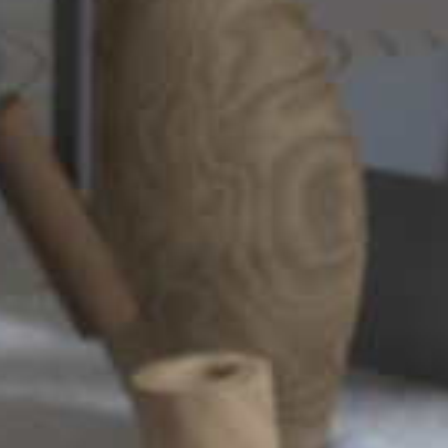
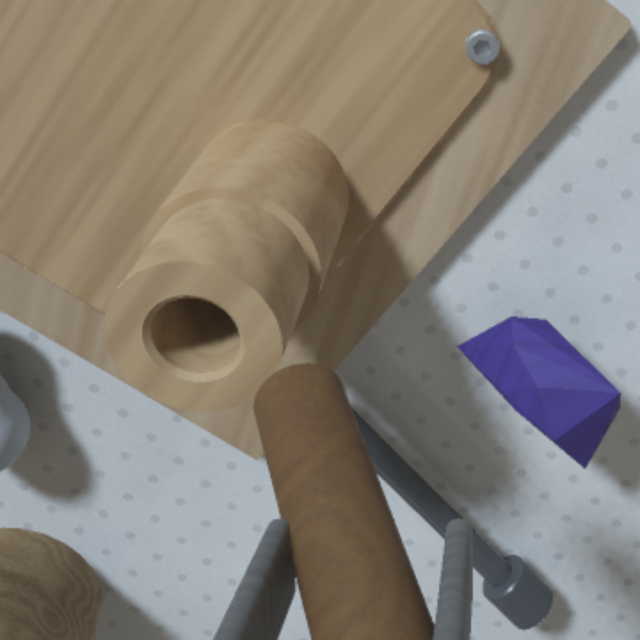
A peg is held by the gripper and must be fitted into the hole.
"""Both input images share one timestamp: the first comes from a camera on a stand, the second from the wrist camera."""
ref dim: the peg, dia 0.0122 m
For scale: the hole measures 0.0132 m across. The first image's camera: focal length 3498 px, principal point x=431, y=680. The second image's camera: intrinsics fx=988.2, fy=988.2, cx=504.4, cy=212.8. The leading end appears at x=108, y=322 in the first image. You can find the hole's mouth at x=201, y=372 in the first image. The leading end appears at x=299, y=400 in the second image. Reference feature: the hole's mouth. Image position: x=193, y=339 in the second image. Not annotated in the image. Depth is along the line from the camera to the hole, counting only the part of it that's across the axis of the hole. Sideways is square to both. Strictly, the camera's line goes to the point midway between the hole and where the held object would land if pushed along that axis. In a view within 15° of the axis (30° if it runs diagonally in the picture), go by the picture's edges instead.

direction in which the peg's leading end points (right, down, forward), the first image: [0.42, 0.78, 0.46]
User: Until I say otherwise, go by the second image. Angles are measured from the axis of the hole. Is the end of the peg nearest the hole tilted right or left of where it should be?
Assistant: left
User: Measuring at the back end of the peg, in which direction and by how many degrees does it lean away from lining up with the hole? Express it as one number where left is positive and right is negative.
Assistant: -21°
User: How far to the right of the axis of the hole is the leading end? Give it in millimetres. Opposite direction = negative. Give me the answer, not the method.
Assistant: 16.8
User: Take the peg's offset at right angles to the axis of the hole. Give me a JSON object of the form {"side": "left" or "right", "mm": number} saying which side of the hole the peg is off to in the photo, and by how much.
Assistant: {"side": "right", "mm": 16.8}
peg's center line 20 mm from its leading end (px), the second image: x=332, y=503
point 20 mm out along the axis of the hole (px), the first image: x=189, y=269
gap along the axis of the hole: 13.7 mm
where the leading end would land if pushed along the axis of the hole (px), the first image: x=117, y=393
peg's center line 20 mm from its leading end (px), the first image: x=57, y=231
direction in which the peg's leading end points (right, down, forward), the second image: [-0.36, -0.46, 0.81]
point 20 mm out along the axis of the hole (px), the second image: x=148, y=424
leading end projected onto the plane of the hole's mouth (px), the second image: x=317, y=344
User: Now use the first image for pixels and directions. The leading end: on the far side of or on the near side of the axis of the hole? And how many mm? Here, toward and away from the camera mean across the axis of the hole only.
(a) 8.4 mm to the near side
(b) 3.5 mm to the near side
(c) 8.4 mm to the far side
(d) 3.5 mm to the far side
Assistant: a
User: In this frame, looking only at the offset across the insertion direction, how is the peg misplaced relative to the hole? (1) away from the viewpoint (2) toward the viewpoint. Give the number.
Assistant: 2
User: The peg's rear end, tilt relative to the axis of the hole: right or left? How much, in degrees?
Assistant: 21° left
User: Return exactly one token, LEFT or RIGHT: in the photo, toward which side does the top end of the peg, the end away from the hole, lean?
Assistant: LEFT
